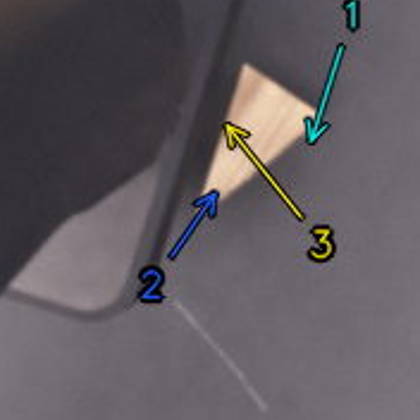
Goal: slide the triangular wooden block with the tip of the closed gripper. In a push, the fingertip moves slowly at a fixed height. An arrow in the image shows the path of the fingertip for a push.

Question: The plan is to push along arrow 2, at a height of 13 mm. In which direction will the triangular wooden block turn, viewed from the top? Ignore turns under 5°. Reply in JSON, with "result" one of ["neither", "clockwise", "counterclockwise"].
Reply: {"result": "neither"}
